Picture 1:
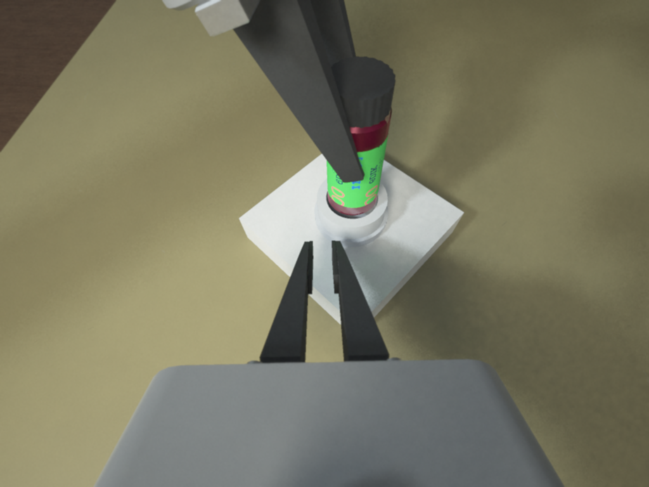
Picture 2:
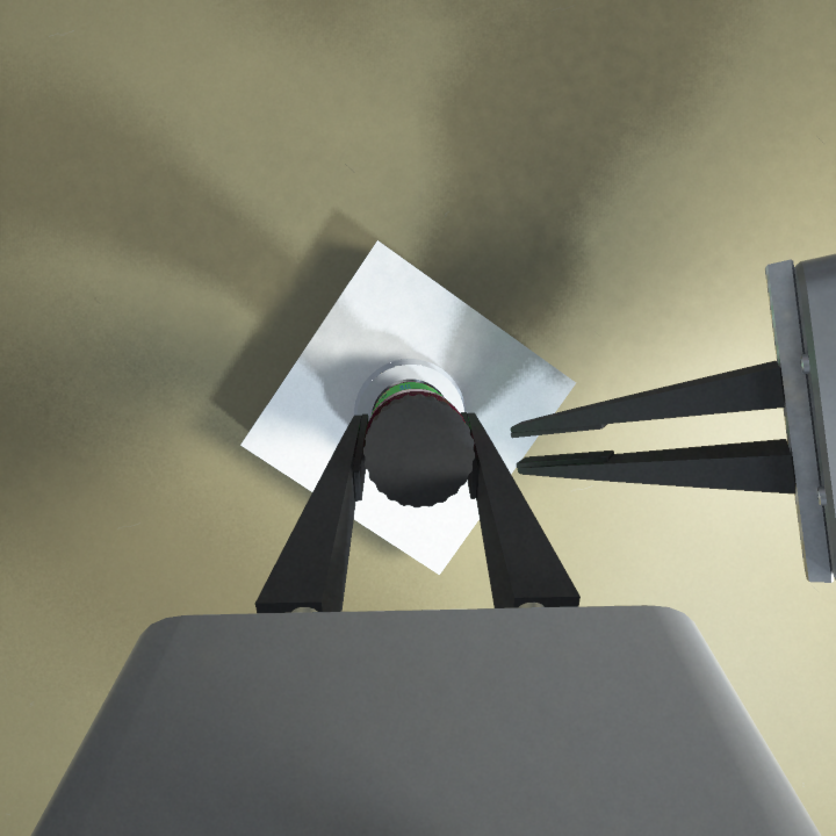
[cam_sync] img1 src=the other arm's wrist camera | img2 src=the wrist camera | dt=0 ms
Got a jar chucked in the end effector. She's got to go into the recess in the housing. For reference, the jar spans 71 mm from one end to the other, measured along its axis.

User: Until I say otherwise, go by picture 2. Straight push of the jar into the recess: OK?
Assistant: Yes. It's lined up and straight, so guide it straight in.
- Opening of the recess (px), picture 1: (352, 197)
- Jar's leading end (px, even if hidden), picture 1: (352, 196)
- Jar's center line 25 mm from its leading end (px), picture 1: (354, 165)
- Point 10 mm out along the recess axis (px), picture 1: (352, 185)
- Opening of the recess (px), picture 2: (411, 418)
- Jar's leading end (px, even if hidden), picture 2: (410, 418)
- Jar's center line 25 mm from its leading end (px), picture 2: (413, 427)
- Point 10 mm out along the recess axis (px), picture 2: (411, 422)
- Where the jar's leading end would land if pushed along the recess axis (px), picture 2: (410, 418)
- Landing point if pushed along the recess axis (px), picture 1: (352, 197)
